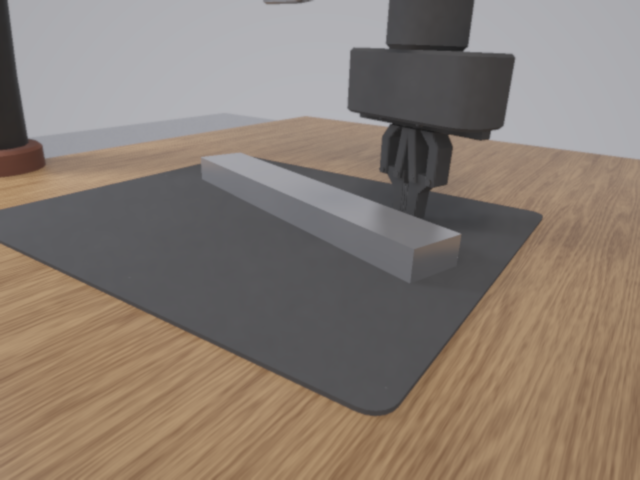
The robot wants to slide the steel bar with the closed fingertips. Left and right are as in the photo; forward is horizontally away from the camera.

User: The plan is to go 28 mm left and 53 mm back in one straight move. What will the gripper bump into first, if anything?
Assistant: The steel bar
